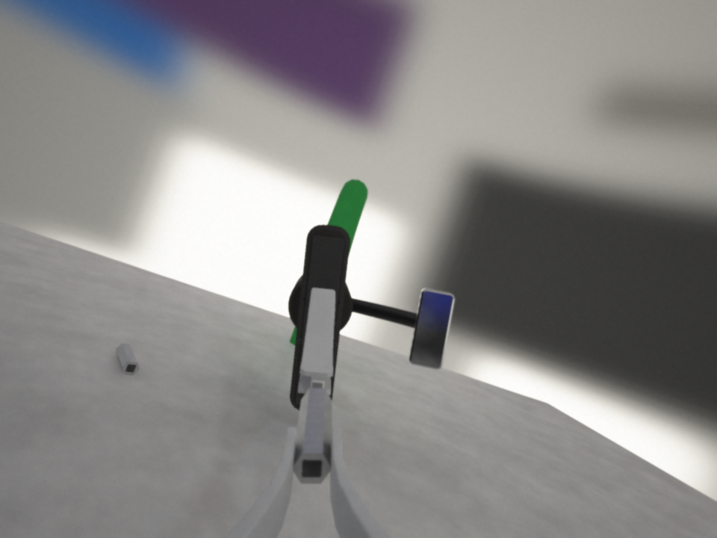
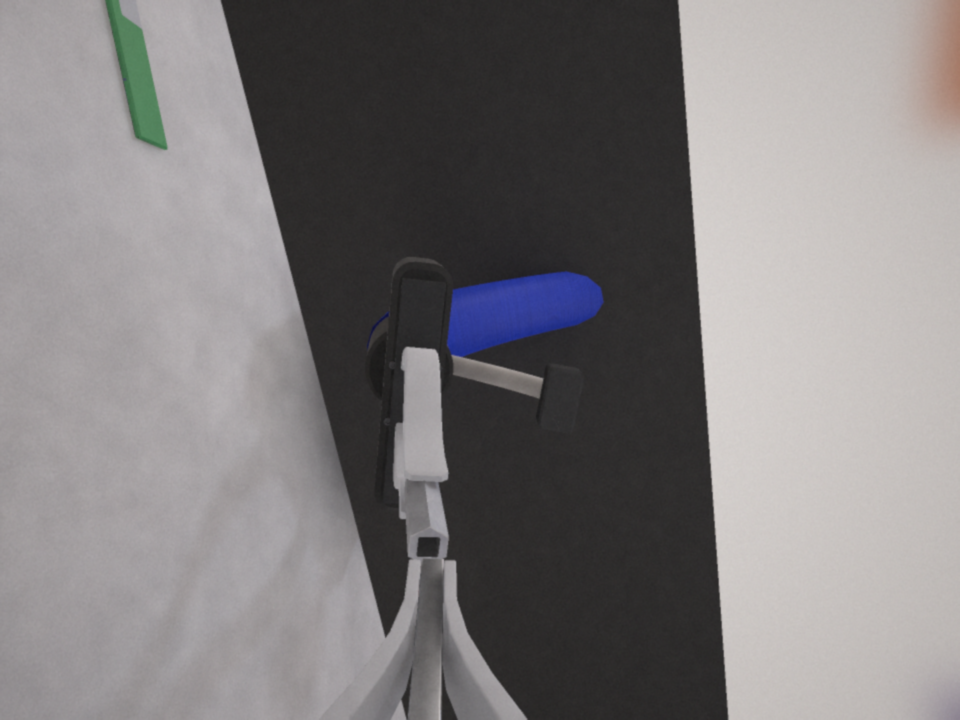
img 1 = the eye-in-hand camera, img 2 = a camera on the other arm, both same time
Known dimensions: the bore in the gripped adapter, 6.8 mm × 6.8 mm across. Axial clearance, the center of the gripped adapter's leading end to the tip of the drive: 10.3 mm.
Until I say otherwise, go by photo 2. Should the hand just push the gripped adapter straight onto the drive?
No. Tilt the gripped adapter's back end 5.8 deg right, pivoting on its leading end. Roll it 3.2 deg clockwise, as seen from its back end. Move the gripped adapter 1.5 mm right. Then guide it straight on.
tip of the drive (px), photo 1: [317, 387]
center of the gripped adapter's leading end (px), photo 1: [316, 399]
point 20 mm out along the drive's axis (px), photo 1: [316, 406]
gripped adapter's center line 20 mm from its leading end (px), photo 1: [314, 425]
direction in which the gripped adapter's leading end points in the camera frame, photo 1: [-0.07, -0.21, 0.98]
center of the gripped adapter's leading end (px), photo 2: [428, 547]
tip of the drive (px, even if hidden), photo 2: [432, 567]
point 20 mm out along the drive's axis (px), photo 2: [434, 530]
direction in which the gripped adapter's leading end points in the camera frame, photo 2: [0.16, 0.22, -0.96]
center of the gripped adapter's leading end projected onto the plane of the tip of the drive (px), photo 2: [427, 566]
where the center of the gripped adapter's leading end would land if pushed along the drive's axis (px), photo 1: [317, 390]
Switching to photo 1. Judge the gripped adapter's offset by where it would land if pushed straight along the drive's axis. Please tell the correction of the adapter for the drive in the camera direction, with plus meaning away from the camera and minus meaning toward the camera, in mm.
-1.5 mm
